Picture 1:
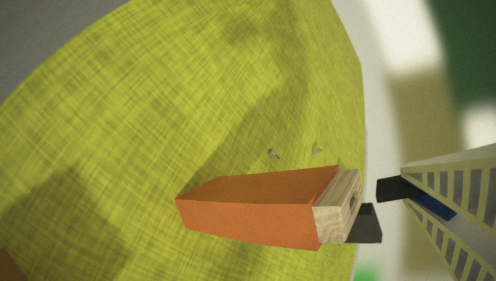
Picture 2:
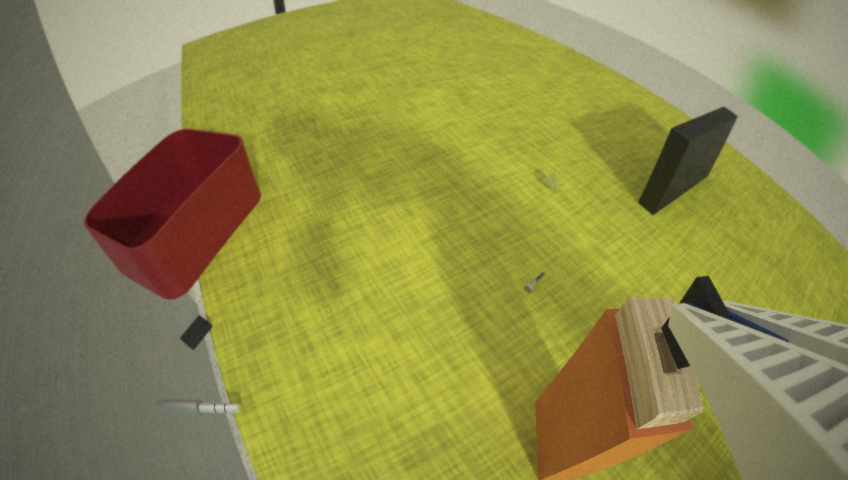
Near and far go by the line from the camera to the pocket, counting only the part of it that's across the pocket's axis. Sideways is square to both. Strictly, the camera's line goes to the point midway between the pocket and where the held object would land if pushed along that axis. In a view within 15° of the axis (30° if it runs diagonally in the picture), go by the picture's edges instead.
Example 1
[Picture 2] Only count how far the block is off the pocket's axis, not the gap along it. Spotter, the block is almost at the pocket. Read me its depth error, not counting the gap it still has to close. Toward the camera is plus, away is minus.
+9.7 mm

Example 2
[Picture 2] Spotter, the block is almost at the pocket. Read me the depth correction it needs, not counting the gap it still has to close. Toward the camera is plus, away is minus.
-9.7 mm

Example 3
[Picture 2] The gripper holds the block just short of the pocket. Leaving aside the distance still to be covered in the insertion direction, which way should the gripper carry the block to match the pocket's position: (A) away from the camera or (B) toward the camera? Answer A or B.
A

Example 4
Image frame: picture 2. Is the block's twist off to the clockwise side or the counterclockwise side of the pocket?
counterclockwise

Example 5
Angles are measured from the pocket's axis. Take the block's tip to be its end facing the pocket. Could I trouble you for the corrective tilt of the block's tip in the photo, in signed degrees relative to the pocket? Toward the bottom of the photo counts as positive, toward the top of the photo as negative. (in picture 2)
-5°

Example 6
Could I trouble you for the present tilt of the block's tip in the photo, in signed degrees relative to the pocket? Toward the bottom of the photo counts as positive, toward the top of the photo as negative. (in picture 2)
+5°

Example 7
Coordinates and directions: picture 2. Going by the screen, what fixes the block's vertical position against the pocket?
Bring it higher

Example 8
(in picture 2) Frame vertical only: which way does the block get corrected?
Toward the top
